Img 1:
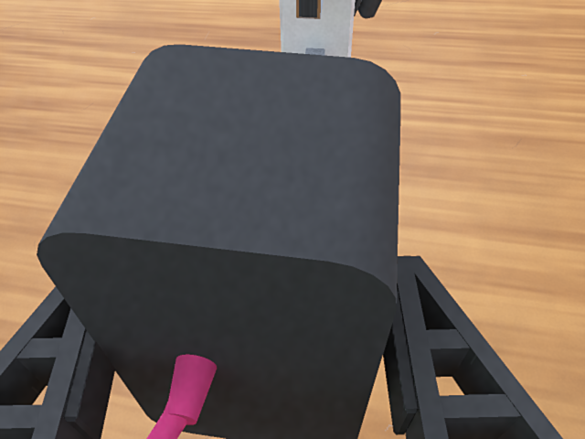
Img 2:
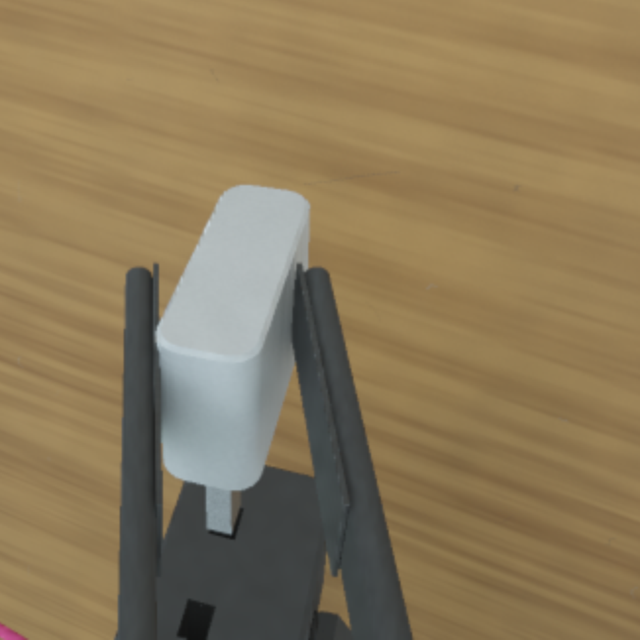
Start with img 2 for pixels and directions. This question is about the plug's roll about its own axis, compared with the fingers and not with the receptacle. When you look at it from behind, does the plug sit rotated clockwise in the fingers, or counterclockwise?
clockwise
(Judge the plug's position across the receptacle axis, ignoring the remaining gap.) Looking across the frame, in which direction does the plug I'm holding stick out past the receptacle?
To the right.
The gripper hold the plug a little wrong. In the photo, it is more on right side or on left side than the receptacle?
Right side
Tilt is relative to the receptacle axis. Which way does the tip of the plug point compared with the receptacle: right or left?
Right
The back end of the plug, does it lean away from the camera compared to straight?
Yes
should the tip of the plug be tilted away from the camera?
yes
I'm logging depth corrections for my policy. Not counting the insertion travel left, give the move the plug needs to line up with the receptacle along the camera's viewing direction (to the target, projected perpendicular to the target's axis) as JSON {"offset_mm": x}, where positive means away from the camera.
{"offset_mm": 1.4}
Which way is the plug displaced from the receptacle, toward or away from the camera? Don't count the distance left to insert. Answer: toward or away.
toward
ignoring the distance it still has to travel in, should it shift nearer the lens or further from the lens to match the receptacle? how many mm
further from the lens, 1.4 mm
